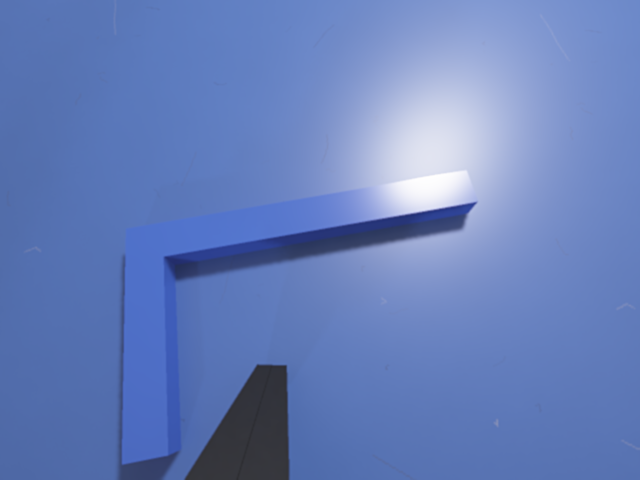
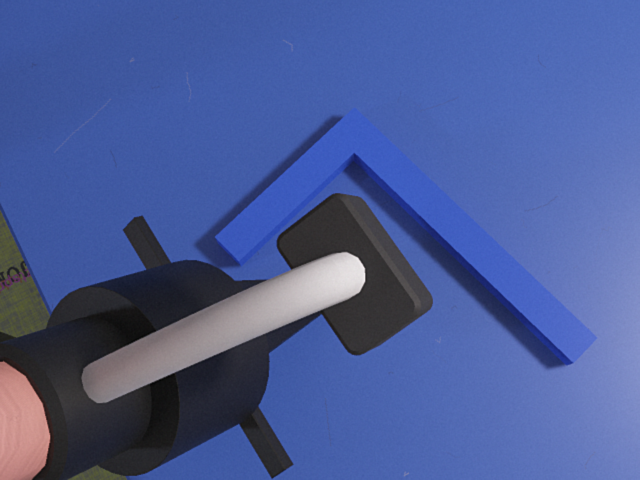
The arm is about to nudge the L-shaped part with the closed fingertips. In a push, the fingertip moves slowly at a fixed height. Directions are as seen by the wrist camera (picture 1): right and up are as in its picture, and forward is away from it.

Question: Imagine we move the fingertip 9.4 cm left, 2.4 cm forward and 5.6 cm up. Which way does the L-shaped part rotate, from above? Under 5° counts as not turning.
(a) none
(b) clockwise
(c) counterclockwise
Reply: b

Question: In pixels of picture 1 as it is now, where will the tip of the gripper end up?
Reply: (88, 245)
